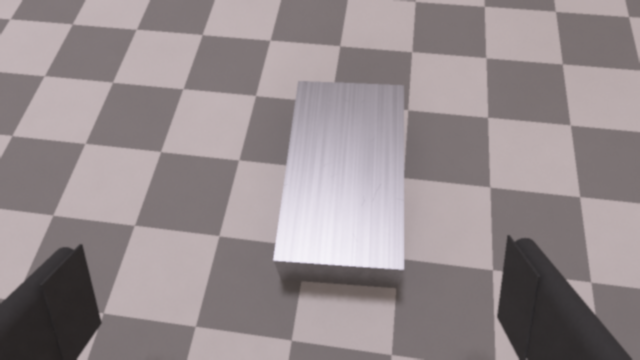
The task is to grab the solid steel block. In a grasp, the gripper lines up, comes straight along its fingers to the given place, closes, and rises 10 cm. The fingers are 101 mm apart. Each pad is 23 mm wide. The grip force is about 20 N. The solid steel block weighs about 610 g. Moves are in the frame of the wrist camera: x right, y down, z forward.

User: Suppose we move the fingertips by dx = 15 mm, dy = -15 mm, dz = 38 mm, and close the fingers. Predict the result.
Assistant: The fingers miss it, and close on air.

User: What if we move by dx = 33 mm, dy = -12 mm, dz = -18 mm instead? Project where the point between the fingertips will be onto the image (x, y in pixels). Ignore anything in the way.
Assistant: (450, 240)

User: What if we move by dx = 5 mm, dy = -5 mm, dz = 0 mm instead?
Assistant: (315, 261)

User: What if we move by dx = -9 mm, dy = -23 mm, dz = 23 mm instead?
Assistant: (268, 187)

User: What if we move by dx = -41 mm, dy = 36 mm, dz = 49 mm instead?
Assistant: (185, 355)

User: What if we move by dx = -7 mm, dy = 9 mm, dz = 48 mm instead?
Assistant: (280, 278)

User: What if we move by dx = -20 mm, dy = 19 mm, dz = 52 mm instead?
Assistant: (247, 302)

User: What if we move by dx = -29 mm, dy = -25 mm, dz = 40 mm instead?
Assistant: (214, 180)
